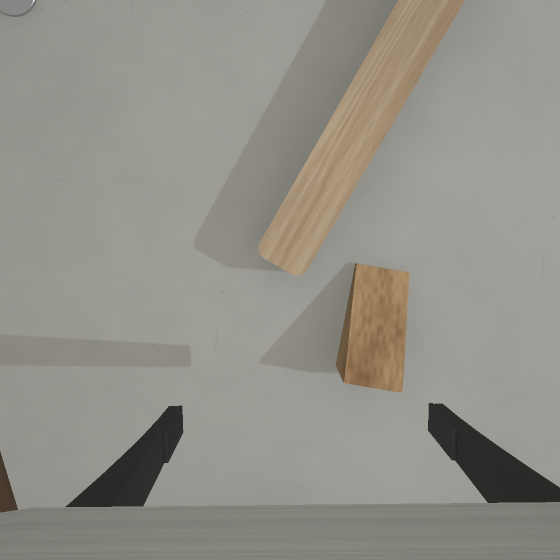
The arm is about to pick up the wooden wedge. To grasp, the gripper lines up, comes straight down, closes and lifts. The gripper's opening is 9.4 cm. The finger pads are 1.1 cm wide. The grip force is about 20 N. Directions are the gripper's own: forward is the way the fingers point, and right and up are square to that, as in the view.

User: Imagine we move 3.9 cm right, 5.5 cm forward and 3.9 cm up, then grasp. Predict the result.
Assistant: A finger catches its edge, and pushes it aside.
